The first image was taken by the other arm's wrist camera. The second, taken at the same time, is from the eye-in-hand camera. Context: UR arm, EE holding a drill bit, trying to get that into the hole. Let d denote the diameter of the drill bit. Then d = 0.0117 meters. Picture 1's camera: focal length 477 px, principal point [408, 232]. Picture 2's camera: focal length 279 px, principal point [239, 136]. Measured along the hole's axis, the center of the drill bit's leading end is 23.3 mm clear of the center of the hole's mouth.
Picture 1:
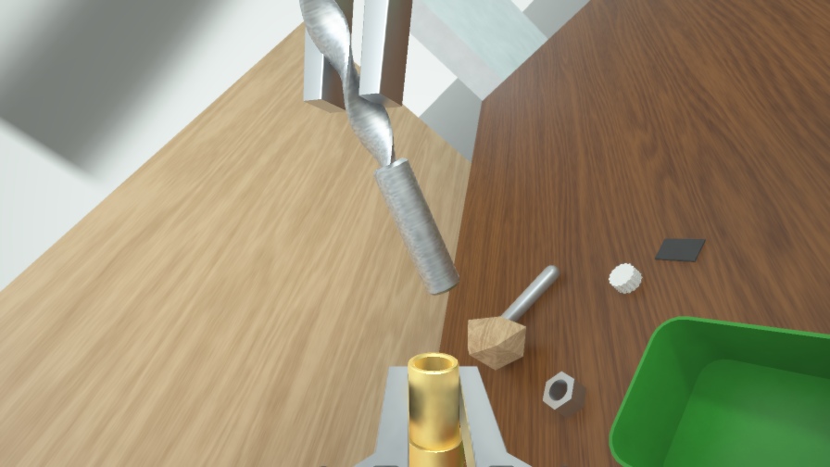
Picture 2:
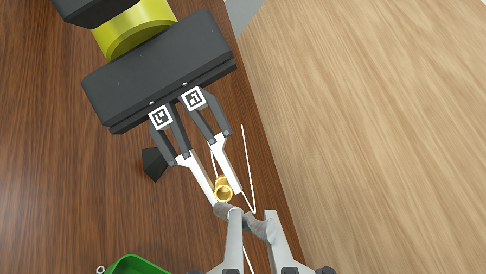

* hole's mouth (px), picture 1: [433, 361]
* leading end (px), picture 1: [444, 288]
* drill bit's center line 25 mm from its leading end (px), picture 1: [412, 217]
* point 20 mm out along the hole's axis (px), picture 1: [432, 301]
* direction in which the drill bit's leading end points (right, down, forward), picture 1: [0.40, 0.90, 0.18]
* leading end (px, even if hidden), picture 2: [219, 209]
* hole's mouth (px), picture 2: [223, 194]
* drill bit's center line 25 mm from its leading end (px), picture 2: [228, 212]
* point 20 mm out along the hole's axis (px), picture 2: [222, 201]
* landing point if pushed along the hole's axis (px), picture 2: [221, 199]
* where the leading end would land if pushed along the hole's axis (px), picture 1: [445, 357]
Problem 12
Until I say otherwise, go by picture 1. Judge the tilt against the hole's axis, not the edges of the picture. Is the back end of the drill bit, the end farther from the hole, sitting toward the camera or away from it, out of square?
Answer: Toward the camera
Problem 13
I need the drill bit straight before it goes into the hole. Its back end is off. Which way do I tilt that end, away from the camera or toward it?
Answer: Away from the camera.
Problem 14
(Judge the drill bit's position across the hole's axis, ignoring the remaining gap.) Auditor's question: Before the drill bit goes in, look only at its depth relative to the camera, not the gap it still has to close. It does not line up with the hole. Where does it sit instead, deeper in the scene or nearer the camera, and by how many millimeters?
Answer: Deeper in the scene, 3 mm
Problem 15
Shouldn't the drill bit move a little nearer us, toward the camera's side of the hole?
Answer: Yes
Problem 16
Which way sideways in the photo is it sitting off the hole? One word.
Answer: right
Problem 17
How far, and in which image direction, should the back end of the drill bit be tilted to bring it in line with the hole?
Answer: 22° to the right
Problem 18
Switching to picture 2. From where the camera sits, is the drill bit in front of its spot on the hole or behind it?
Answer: behind
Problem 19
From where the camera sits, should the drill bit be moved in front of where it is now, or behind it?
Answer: in front
